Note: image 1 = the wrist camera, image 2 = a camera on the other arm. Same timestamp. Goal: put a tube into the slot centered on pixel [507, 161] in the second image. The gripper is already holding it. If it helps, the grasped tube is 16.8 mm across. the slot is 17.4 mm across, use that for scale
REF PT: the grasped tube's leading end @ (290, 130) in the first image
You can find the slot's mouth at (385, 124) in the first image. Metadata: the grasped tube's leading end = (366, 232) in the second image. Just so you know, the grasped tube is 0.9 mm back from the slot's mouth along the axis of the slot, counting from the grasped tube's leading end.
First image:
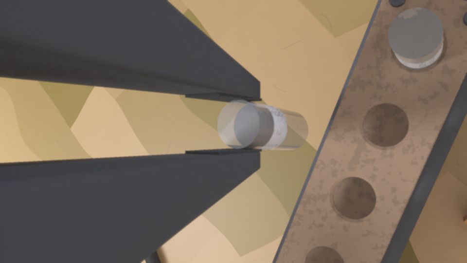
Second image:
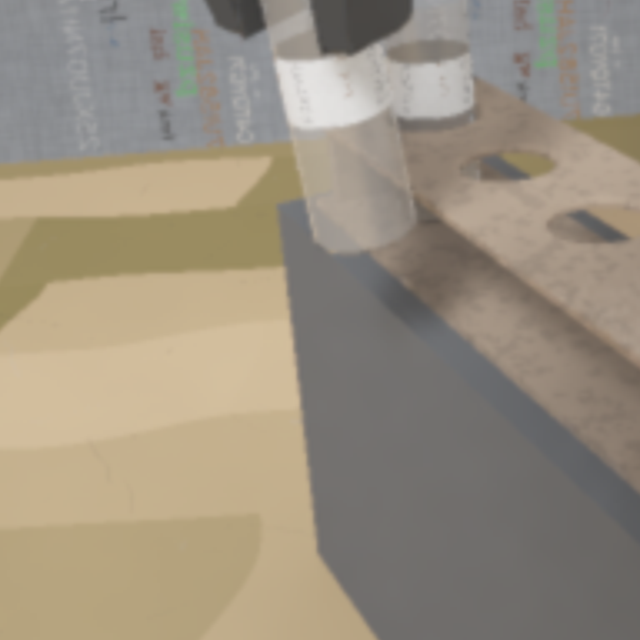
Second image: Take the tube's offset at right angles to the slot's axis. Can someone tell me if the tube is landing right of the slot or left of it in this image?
It's landing left of it.
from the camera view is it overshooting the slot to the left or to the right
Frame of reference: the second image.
to the left
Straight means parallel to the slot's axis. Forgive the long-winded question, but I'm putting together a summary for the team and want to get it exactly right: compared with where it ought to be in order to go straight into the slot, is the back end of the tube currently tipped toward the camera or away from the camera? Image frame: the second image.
Toward
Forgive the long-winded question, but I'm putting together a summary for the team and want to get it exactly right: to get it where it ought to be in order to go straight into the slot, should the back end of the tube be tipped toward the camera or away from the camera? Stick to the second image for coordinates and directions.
Away
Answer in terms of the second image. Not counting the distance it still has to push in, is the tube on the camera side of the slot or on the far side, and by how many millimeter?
On the camera side, 29.2 mm.
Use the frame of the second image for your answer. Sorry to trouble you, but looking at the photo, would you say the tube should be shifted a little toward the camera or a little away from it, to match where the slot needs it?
away
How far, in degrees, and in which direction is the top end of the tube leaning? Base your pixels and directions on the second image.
6° to the left
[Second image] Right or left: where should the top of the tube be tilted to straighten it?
right
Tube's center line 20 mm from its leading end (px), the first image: (269, 128)
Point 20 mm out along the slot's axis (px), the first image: (378, 123)
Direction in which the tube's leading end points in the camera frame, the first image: [0.52, 0.04, 0.85]
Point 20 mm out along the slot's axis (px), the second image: (500, 56)
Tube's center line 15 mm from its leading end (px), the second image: (348, 148)
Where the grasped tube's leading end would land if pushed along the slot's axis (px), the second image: (366, 238)
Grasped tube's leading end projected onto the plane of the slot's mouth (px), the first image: (291, 130)
